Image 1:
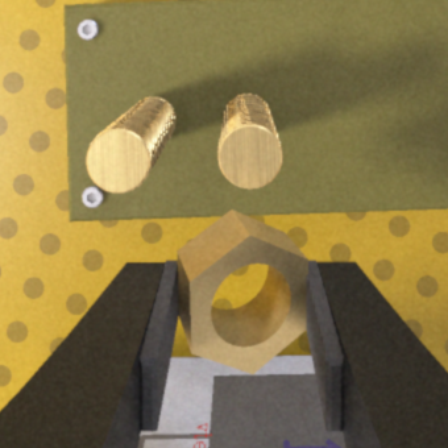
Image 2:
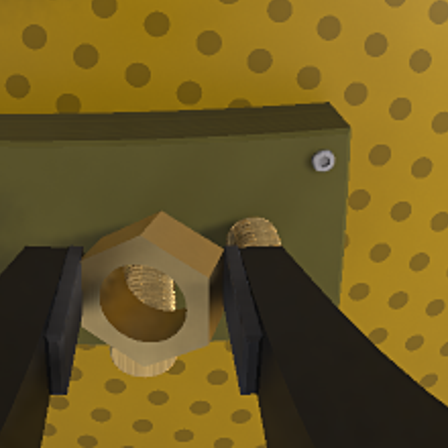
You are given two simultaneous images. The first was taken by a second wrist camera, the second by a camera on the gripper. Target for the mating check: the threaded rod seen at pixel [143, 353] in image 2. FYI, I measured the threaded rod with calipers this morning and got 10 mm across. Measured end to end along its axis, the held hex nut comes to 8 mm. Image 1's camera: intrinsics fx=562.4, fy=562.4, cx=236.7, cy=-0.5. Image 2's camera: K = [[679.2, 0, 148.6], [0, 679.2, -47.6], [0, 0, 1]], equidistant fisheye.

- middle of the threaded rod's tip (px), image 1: [250, 156]
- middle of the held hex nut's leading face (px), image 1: [232, 271]
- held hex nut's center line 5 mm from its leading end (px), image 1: [243, 290]
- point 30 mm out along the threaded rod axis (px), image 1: [255, 234]
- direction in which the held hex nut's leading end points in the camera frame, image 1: [-0.30, -0.04, 0.95]
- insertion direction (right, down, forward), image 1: [0.01, 0.03, 1.00]
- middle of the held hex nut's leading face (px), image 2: [163, 274]
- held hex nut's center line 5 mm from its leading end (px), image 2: [151, 291]
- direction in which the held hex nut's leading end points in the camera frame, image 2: [0.31, 0.00, 0.95]
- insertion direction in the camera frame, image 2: [0.01, -0.07, 1.00]
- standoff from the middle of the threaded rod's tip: 3 mm
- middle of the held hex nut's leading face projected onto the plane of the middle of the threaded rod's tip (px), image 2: [162, 263]
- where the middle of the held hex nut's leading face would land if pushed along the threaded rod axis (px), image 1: [232, 263]
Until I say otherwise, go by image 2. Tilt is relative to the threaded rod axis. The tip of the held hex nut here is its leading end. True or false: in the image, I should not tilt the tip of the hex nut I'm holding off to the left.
False
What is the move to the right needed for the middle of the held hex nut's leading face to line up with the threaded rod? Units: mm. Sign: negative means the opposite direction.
-3
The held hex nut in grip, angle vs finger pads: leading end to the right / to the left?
right
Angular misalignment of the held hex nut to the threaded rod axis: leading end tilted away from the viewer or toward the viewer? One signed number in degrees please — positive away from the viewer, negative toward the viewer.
4.6
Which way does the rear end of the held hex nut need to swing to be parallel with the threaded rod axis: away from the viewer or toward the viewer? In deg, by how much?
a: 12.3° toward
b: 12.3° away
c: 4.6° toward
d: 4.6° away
d
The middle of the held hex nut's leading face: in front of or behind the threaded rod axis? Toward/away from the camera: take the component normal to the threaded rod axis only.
in front
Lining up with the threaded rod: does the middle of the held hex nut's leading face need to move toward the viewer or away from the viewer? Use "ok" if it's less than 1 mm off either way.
away
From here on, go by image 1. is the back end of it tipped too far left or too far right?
right
